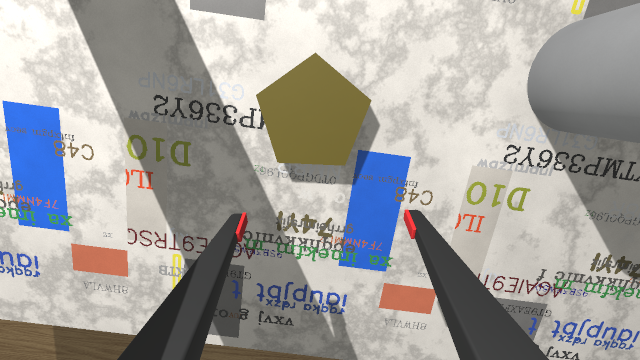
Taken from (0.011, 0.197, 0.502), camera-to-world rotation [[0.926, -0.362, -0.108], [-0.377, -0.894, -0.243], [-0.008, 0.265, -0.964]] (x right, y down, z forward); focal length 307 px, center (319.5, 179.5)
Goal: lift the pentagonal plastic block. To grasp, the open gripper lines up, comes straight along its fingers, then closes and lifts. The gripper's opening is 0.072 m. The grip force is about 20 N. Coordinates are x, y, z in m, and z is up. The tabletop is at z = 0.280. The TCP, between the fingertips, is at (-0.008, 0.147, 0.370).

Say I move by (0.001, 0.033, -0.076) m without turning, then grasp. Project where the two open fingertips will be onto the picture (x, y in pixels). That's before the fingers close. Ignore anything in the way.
(253, 131) and (360, 129)

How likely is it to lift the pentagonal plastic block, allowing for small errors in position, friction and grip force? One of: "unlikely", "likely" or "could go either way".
could go either way
